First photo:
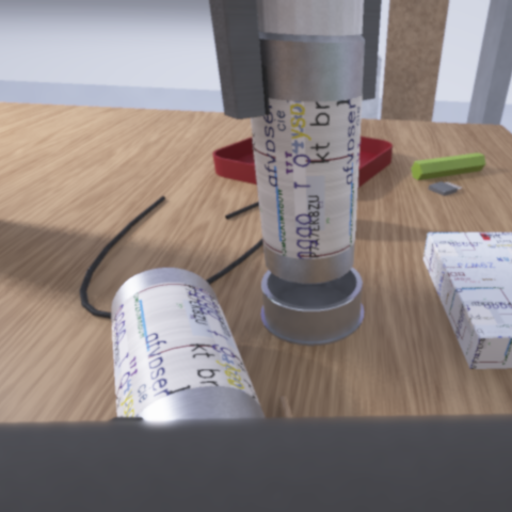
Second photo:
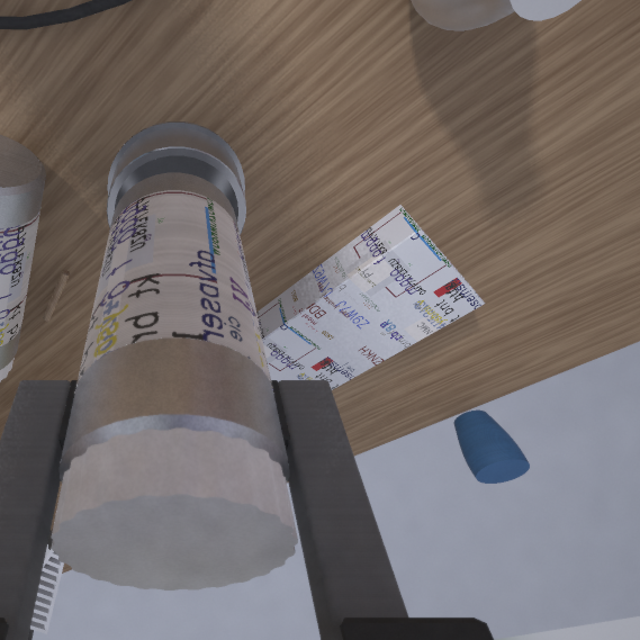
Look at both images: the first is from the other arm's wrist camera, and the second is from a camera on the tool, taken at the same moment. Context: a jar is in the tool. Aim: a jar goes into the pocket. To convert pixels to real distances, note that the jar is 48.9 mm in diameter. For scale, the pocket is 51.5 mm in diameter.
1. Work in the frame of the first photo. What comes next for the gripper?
Move the jar 1.1 mm right. Then slide it straight in.
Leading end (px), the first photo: (309, 262)
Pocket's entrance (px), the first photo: (312, 280)
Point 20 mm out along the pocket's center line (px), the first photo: (311, 249)
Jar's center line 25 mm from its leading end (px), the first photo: (308, 220)
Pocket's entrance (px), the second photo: (176, 216)
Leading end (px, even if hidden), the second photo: (174, 230)
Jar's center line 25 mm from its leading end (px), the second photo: (174, 267)
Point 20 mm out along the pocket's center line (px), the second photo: (176, 242)
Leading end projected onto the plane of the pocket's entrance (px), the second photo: (174, 215)
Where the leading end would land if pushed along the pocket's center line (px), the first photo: (310, 280)
